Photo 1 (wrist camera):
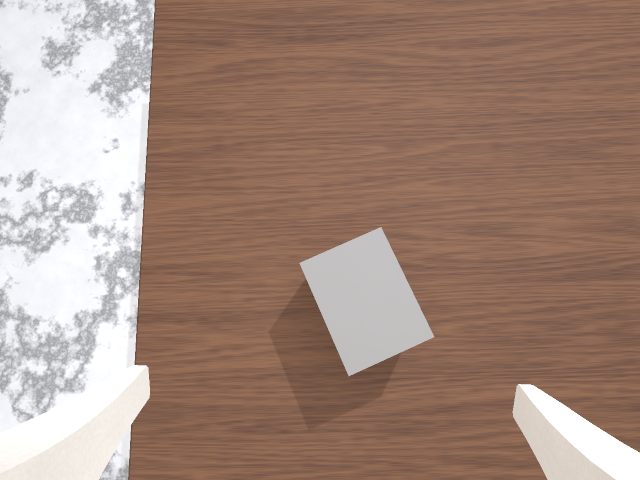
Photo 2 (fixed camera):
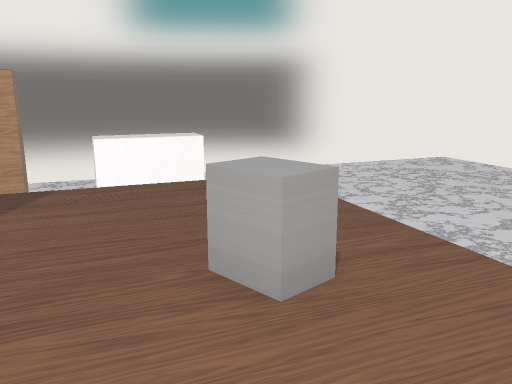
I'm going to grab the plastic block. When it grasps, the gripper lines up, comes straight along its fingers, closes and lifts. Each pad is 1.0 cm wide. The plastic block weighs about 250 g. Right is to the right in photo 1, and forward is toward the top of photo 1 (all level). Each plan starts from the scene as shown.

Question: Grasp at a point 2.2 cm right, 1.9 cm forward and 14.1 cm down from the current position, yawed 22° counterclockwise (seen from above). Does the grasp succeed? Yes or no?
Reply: Yes

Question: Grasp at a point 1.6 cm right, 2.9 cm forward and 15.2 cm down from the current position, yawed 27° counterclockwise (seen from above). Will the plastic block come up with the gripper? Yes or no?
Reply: Yes

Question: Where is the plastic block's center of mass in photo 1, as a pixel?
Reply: (361, 302)

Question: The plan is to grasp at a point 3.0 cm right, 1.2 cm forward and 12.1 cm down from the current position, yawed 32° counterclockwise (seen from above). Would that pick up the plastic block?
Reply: No

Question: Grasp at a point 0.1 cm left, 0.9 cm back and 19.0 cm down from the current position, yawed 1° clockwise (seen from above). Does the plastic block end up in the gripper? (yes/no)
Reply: no

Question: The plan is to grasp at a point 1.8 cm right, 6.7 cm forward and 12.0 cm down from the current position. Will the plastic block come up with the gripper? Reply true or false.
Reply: false

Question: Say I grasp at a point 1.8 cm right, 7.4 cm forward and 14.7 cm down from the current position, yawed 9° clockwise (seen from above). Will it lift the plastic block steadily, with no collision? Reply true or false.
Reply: false

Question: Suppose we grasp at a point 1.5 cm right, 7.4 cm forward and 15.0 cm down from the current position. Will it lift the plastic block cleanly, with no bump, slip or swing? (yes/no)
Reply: no

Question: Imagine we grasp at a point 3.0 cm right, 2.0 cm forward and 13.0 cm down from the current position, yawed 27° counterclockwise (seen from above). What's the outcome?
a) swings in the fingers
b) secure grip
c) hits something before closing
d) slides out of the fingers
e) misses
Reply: b

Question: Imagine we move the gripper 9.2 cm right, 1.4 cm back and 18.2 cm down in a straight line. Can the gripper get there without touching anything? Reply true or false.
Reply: false

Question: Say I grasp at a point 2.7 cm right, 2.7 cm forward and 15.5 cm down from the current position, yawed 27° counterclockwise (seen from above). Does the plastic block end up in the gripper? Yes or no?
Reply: Yes

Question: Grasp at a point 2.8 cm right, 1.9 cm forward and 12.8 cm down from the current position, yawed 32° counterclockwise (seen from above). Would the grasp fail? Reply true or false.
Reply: false

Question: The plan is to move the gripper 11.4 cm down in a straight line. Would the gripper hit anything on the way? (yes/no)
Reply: no

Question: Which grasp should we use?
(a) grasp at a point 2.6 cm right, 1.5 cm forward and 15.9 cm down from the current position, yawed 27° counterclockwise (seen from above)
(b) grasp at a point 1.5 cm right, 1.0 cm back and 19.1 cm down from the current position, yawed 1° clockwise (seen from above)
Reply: (a)

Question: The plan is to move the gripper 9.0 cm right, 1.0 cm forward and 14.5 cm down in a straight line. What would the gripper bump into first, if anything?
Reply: The plastic block
